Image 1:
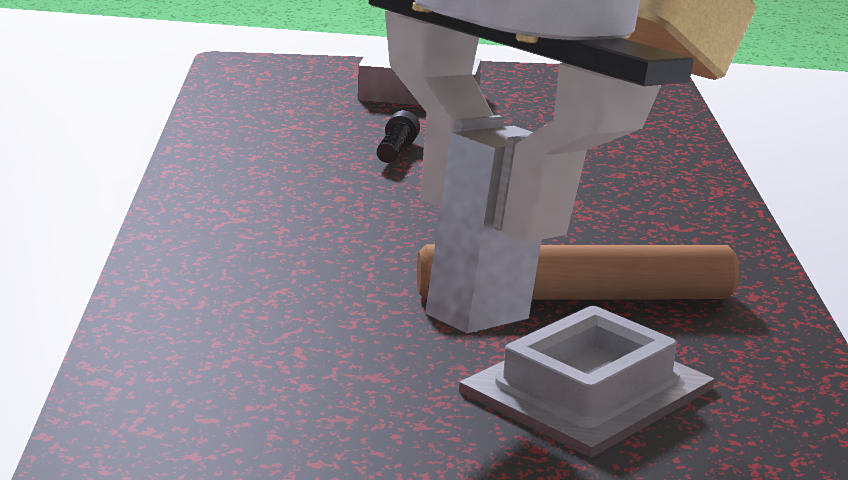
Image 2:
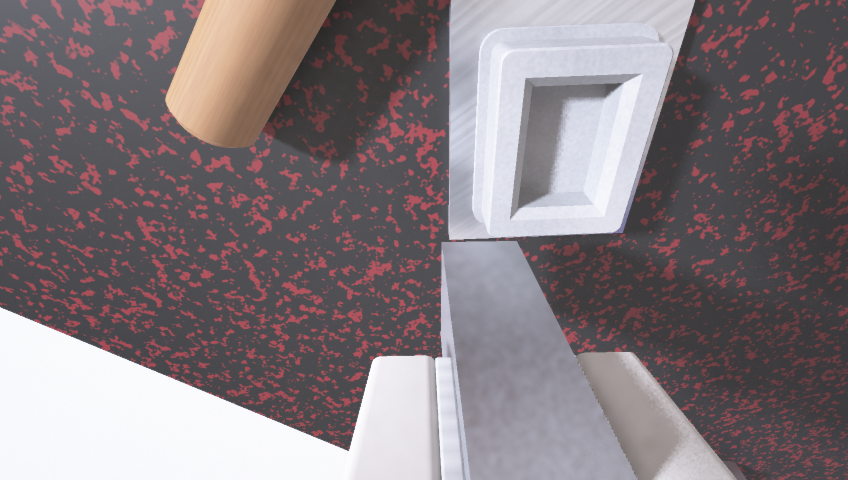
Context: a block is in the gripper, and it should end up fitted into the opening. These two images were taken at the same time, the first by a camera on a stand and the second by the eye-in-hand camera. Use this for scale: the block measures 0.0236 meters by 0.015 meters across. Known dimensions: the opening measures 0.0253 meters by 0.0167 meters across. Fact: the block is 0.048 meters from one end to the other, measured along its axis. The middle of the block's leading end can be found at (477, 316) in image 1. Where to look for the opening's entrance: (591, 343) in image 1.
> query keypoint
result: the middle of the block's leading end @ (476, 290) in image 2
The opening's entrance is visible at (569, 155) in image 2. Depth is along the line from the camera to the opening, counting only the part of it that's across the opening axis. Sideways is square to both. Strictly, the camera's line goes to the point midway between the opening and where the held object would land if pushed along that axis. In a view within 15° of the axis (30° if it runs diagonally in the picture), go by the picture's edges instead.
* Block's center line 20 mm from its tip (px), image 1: (488, 243)
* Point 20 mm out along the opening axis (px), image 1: (598, 274)
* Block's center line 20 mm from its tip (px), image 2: (492, 358)
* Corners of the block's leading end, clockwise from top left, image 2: (441, 241), (516, 240), (506, 333), (440, 334)
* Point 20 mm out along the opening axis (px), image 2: (612, 205)
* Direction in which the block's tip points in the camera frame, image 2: [-0.01, -0.45, 0.89]
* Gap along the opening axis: 9 mm
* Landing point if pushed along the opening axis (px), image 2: (470, 263)
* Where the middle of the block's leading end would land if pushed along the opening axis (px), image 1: (475, 348)
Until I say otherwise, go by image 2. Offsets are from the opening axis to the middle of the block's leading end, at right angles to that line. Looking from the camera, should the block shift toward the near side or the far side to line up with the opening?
Near side
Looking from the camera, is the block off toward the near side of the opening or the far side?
Far side
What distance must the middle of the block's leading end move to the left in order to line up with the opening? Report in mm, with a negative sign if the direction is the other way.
-28
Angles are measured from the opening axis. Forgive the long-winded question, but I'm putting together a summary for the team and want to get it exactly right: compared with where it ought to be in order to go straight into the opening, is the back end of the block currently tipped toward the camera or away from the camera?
Toward
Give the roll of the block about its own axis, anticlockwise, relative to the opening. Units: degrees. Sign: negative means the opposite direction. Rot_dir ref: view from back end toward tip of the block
-1
